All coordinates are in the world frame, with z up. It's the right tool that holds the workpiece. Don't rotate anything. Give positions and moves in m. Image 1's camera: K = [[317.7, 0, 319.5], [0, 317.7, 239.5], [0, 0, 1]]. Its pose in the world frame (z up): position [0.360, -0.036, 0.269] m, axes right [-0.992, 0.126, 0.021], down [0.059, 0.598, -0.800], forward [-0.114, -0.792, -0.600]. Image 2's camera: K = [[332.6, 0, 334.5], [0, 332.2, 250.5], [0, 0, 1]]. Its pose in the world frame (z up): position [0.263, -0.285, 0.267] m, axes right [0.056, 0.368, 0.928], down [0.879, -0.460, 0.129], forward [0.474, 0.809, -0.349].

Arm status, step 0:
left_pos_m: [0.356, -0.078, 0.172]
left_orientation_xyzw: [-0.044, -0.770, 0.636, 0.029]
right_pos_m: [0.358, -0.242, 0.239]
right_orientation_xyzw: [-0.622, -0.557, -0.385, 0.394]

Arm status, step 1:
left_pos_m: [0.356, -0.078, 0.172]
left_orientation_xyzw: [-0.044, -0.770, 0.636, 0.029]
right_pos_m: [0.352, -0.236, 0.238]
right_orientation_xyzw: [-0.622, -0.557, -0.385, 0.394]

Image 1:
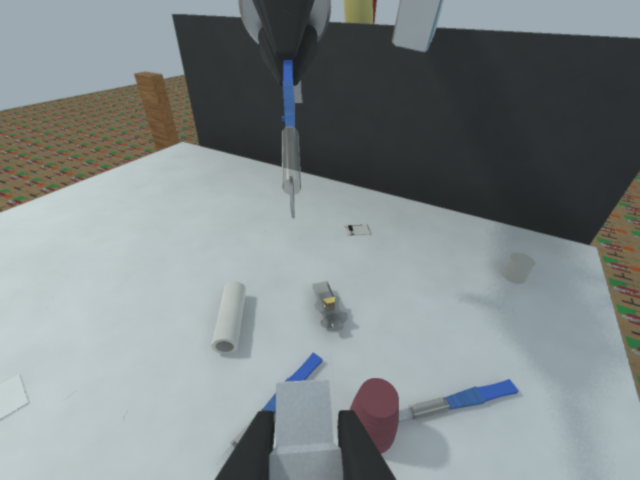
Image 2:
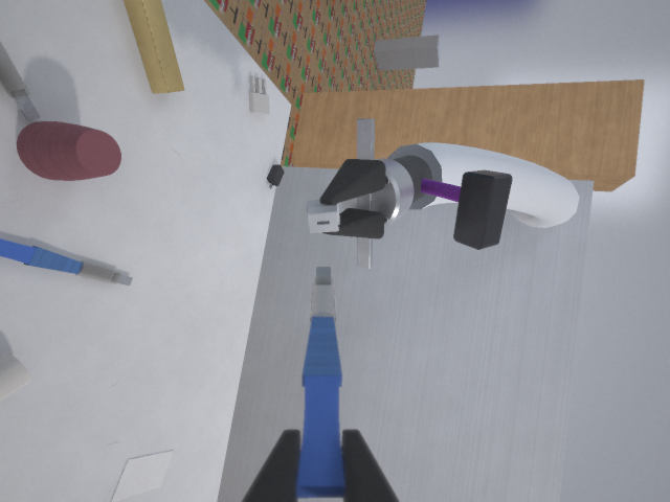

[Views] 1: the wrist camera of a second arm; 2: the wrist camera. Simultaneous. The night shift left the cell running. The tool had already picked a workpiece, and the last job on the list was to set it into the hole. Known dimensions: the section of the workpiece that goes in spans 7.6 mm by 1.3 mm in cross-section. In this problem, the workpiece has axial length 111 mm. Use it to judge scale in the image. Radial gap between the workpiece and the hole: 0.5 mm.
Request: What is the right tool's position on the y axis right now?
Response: -0.236 m
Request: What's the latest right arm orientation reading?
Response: [-0.622, -0.557, -0.385, 0.394]
